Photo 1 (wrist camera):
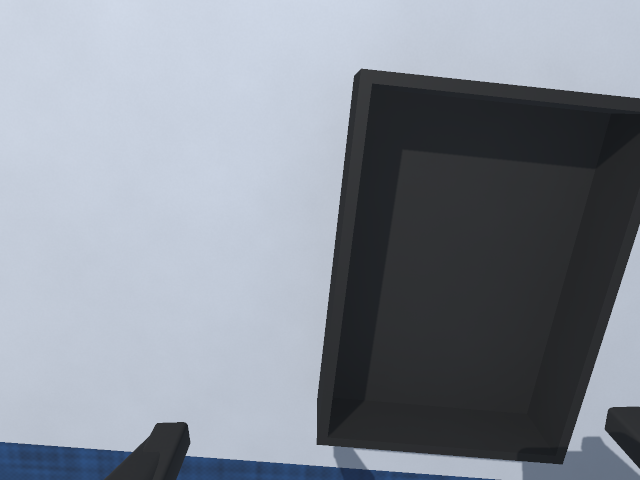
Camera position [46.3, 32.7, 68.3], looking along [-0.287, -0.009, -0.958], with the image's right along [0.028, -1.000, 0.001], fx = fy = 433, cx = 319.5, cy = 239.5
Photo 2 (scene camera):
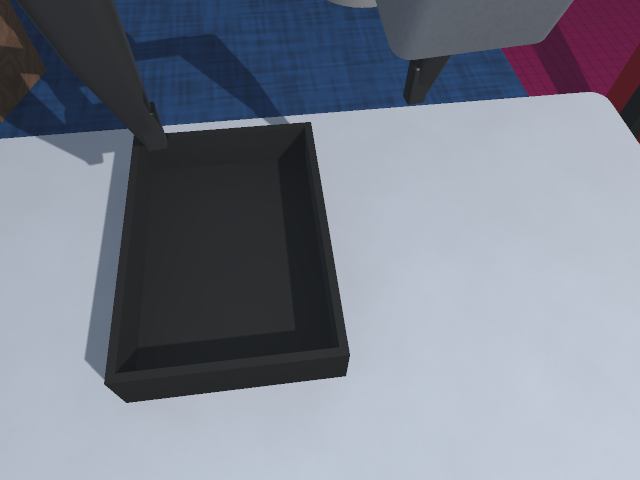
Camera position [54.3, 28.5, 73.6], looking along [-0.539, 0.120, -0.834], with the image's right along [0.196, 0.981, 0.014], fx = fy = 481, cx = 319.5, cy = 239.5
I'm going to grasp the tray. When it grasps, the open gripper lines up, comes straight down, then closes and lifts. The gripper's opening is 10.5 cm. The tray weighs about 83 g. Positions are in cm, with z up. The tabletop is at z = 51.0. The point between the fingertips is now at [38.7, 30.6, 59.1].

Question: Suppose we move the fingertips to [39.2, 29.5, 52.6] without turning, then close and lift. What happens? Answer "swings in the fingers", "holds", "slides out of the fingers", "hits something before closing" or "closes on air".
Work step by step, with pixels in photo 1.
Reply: Open fingertips: [263, 305] and [530, 295]
Their height above the table: 1.6 cm
Way in: clear.
The fingers overlap it by 1.3 cm from their tips.
Width at the pads: 0.4 cm
Once gripped, the pads press on it head-on.
Weight: about 83 g
Center of mass: [459, 274], 5.1 cm horizontally from the middle of where it's gripped
The pads can hold that.
Answer: holds
